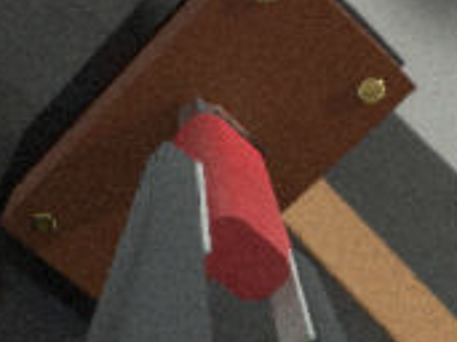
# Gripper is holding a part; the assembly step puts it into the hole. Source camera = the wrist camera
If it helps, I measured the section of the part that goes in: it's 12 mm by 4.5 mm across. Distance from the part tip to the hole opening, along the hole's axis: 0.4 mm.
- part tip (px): (212, 126)
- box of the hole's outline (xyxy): [194, 107, 267, 174]
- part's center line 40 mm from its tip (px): (236, 239)
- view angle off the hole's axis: 20 deg
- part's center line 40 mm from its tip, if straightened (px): (227, 232)
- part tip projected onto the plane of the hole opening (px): (212, 126)

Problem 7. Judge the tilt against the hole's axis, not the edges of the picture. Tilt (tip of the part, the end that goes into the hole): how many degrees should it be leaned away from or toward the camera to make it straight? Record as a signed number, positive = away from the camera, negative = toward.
2°

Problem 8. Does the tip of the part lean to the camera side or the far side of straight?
It leans to the camera side, by 2°.

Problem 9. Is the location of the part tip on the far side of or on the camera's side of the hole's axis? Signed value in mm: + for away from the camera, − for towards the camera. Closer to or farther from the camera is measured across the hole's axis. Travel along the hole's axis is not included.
-3.2

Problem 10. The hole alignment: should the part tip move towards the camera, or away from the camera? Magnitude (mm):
away, 3.2 mm
